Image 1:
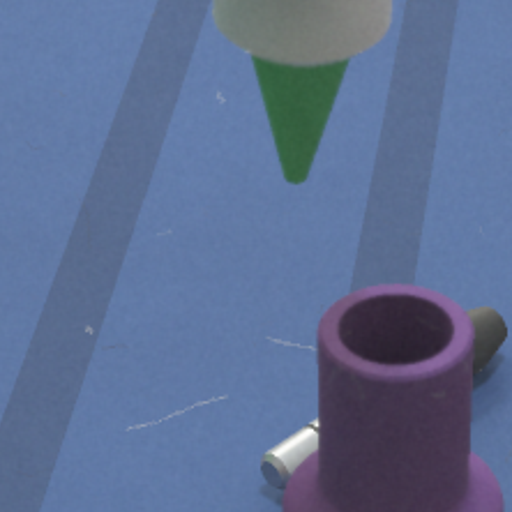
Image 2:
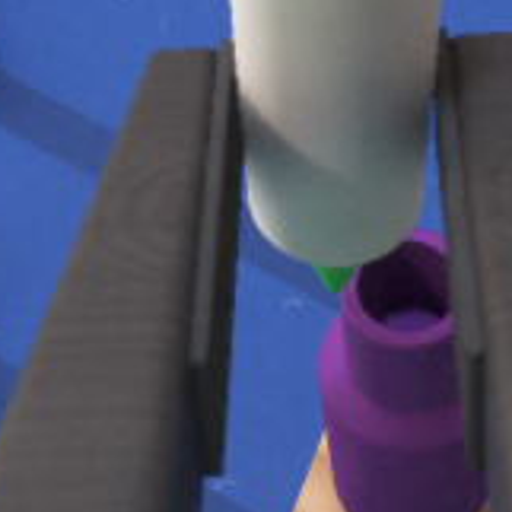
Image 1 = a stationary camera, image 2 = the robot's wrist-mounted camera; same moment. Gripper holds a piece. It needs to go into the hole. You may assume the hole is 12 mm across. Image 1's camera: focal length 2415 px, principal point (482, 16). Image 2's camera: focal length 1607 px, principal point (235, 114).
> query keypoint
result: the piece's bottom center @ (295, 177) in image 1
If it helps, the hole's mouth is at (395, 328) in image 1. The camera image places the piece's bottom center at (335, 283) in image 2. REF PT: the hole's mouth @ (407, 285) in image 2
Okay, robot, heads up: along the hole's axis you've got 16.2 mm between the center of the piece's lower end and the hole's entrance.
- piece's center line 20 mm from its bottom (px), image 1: (302, 7)
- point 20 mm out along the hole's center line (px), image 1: (398, 165)
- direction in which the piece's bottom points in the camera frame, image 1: [-0.07, 0.84, 0.53]
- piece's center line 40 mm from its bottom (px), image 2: (335, 64)
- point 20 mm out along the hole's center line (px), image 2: (405, 201)
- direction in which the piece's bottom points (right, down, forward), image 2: [0.05, 0.56, 0.83]
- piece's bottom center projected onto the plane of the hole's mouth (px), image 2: (342, 346)
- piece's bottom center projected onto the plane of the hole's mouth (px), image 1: (296, 307)
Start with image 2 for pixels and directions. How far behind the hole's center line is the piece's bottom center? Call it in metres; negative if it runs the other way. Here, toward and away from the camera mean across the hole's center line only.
-0.0073
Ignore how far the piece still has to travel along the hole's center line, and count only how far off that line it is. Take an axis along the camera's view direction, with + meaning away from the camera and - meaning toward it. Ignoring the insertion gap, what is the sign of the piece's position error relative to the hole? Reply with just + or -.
-
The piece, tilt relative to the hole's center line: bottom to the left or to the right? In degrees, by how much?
left, 3 deg
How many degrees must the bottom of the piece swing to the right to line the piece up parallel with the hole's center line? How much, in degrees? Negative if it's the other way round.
3
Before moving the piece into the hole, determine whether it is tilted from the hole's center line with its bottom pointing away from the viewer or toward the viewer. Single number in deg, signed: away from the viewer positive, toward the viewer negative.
-1
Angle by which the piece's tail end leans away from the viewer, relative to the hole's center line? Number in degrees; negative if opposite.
1
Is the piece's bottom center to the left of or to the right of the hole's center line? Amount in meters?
left, 0.0079 m
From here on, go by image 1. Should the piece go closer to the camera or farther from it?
Closer
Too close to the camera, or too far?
Too far.
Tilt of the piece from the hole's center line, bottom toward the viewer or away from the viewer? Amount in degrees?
away, 2 deg
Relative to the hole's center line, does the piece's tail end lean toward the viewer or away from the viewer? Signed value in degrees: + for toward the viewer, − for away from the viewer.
2
